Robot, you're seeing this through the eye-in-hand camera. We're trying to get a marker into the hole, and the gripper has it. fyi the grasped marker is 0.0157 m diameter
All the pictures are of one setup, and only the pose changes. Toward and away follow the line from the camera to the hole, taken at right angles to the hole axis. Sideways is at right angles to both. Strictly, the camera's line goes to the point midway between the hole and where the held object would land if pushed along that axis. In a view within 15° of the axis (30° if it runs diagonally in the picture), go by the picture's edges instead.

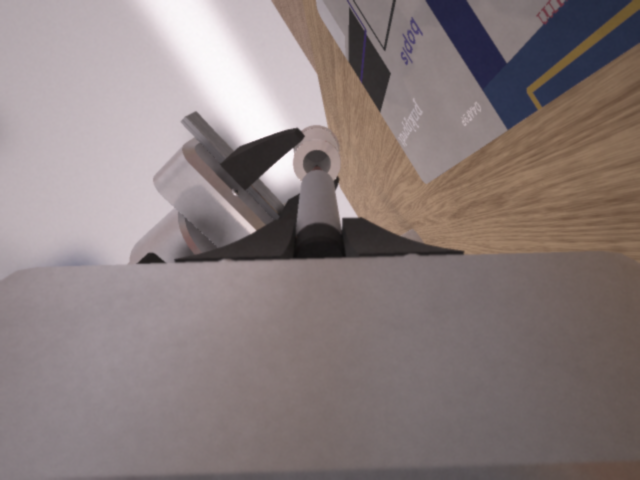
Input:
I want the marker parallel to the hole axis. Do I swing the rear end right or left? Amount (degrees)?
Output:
0 degrees

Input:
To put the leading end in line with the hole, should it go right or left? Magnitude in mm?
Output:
0.0 mm

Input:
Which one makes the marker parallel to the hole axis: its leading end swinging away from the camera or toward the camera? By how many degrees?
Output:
0 degrees

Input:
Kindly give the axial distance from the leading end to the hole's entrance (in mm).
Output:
4.7

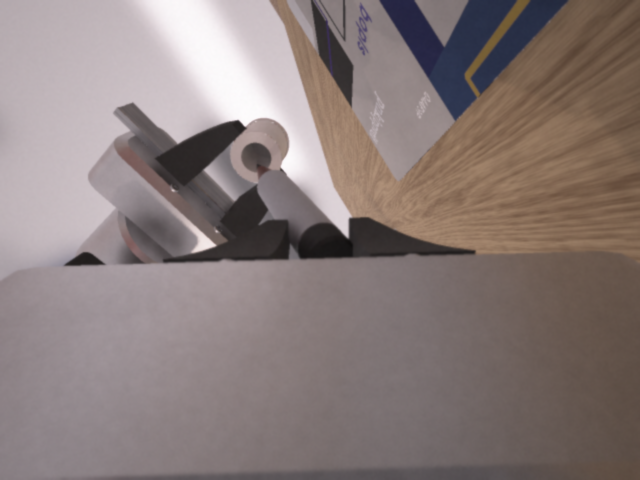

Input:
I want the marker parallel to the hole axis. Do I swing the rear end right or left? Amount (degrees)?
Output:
18 degrees left

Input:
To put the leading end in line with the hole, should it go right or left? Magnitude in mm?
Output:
2.6 mm left

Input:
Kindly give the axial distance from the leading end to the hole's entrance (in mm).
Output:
0.8
